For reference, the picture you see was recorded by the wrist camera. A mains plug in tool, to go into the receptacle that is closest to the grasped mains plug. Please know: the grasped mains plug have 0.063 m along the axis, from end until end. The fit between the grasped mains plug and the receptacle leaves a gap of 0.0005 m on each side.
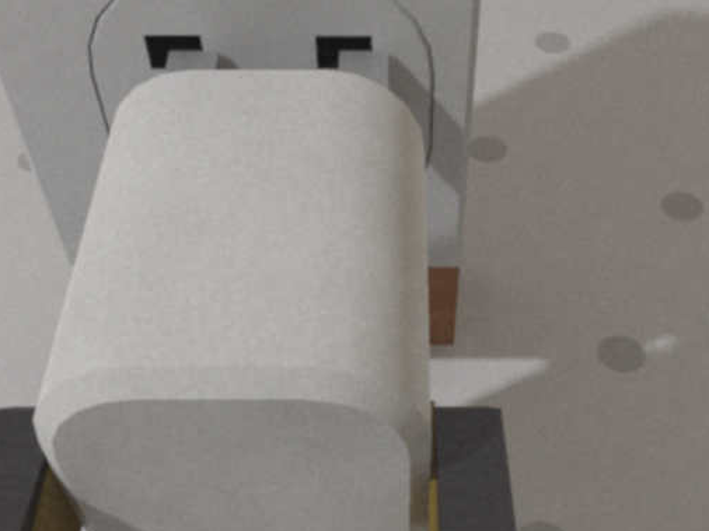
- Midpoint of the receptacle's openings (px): [267, 113]
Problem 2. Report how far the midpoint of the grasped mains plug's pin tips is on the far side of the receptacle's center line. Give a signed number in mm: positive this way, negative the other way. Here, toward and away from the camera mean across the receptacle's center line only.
0.8
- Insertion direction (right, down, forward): [0.00, -0.81, 0.59]
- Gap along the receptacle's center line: 0.2 mm
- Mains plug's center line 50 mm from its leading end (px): [256, 413]
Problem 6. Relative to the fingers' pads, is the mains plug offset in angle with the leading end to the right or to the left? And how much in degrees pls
0°
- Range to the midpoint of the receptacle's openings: 14.3 cm
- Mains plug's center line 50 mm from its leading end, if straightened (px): [256, 413]
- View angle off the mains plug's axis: 38°
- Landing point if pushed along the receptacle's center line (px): [287, 121]
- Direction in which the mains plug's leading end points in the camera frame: [0.00, -0.81, 0.59]
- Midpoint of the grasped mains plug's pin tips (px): [287, 121]
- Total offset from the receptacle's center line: 3.0 mm
